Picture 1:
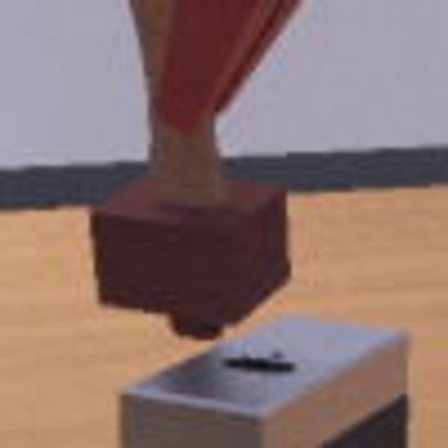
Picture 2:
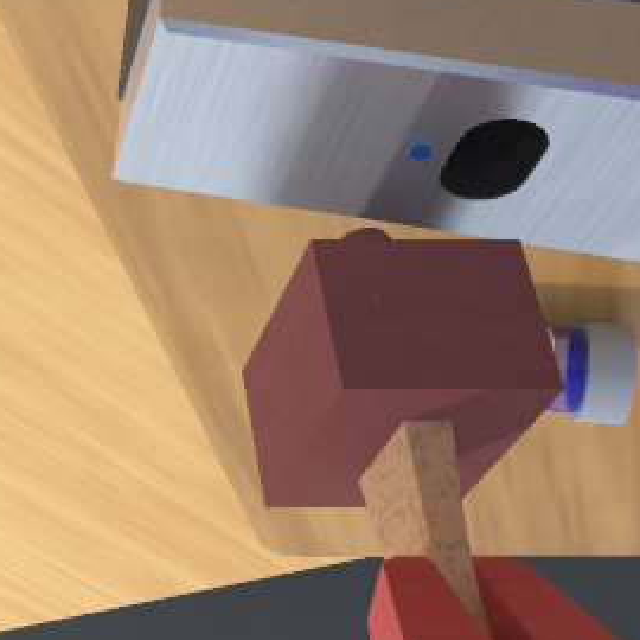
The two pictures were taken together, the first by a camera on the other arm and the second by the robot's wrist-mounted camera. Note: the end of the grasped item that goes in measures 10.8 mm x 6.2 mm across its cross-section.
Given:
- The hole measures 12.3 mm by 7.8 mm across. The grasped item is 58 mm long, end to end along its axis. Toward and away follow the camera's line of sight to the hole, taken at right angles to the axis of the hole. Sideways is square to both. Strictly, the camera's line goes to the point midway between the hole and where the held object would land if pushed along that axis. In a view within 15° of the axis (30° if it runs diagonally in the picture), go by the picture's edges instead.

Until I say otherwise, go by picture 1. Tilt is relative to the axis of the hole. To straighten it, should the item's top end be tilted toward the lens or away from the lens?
Away from the lens, 10 degrees.
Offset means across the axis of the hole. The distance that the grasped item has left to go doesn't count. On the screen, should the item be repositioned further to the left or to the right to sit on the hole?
It should be repositioned further to the right.
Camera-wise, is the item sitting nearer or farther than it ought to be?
farther
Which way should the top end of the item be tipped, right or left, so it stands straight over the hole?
It should be tipped right.
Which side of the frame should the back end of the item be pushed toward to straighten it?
Right
